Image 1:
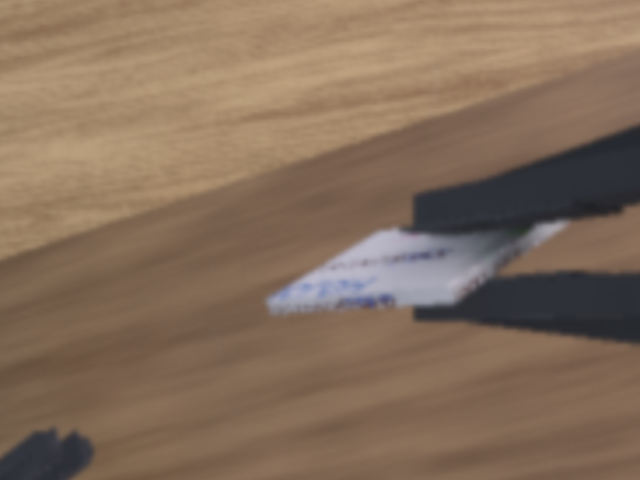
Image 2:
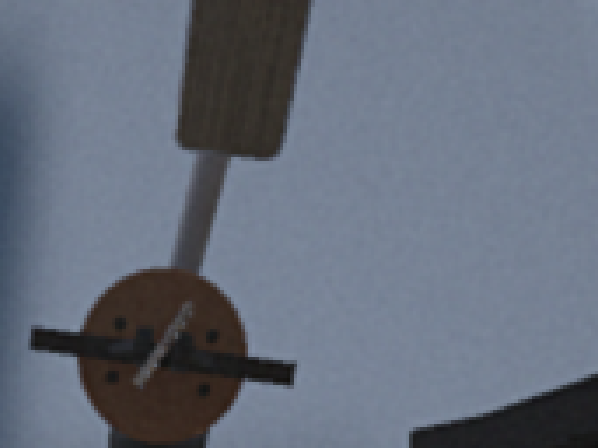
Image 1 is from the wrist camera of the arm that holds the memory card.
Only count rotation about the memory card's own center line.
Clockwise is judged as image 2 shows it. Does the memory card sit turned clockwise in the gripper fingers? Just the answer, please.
yes
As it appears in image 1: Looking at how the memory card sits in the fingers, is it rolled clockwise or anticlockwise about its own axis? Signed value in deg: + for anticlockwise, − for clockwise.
+27
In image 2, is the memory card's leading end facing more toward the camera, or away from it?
toward
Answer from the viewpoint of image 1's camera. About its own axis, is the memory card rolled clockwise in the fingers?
no
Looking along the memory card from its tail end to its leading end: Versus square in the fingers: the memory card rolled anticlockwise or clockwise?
anticlockwise
